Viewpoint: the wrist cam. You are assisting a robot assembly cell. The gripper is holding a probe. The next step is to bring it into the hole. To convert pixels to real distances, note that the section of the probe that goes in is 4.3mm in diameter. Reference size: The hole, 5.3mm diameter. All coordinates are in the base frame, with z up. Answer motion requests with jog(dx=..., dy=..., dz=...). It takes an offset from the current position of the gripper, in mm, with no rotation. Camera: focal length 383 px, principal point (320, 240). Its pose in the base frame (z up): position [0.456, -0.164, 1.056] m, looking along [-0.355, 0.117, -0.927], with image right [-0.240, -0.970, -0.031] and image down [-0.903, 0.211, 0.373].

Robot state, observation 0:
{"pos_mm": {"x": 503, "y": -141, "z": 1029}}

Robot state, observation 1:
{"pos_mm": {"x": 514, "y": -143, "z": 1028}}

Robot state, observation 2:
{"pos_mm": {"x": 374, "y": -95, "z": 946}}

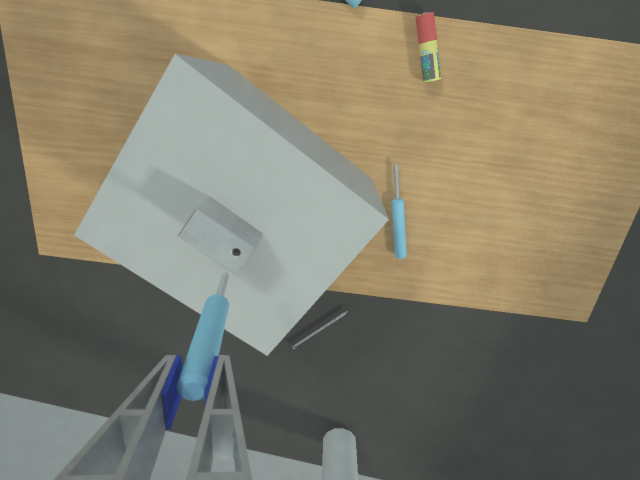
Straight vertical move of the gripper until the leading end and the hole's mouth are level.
jog(dx=0, dy=0, dz=-16)
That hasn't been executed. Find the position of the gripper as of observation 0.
{"x": 503, "y": -141, "z": 1029}
